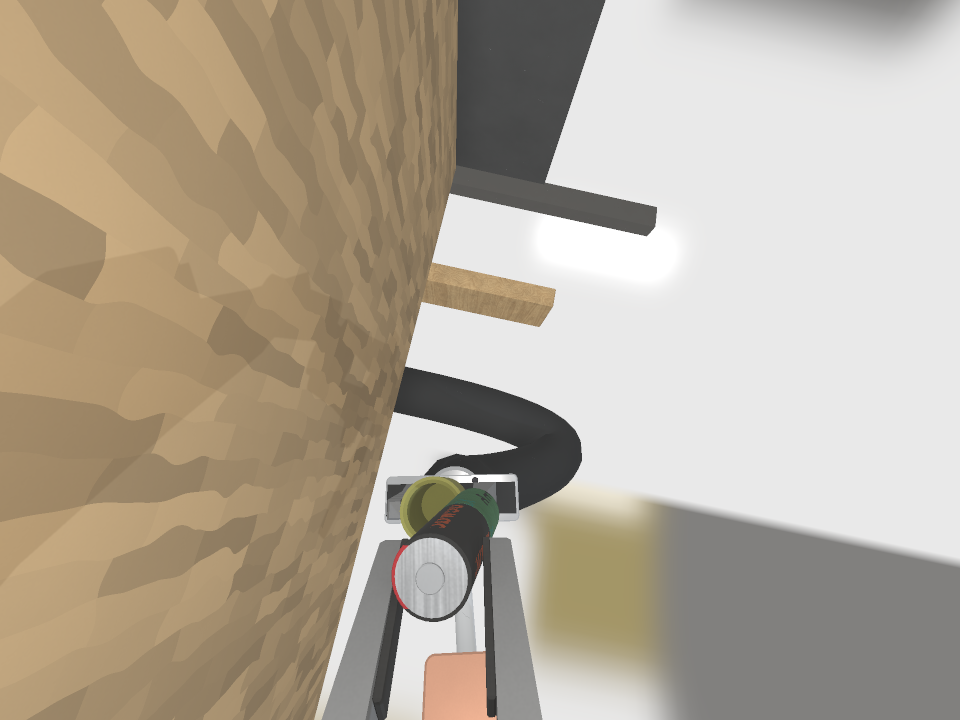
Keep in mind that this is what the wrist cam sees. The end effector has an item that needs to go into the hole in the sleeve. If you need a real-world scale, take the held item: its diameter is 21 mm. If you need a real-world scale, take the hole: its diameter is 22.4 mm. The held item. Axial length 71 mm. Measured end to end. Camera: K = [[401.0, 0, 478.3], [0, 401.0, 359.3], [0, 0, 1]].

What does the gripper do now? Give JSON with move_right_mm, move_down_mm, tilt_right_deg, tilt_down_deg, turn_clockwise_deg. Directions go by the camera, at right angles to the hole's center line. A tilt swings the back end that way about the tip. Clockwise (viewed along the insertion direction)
{"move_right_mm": -18.1, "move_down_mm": -1.1, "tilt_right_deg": 8, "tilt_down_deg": -8, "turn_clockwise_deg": 0}
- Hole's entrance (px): (432, 510)
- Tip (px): (474, 513)
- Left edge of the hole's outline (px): (406, 510)
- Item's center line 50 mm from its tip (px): (448, 551)
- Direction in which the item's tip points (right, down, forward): [0.15, 0.15, 0.98]
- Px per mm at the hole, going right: 2.3
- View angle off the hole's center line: 7°
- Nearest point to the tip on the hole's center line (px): (431, 510)
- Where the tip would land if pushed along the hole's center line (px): (474, 513)
